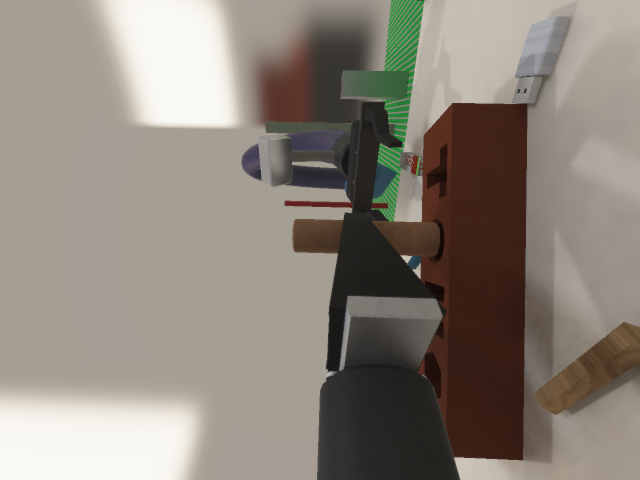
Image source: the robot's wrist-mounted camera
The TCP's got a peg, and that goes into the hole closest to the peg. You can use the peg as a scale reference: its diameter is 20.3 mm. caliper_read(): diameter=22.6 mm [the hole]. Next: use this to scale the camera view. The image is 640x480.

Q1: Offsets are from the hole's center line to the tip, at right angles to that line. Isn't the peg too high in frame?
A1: Yes

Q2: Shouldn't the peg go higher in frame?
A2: No
